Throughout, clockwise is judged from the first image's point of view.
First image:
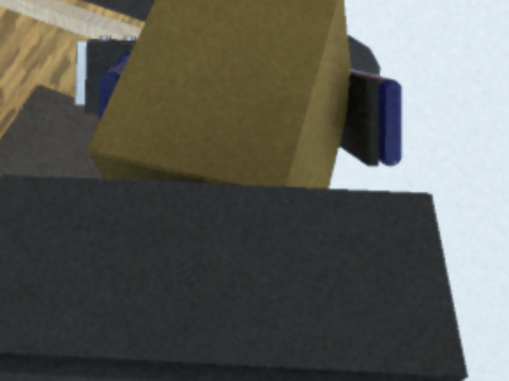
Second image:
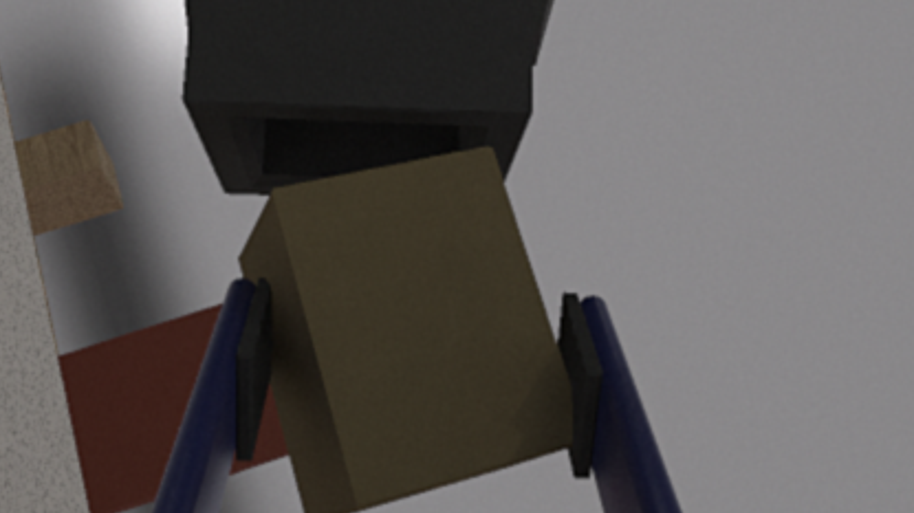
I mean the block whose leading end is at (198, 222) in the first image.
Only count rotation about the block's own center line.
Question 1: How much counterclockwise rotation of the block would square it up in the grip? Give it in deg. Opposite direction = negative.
-15

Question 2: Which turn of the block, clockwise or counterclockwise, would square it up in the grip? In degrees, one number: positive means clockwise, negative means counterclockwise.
15
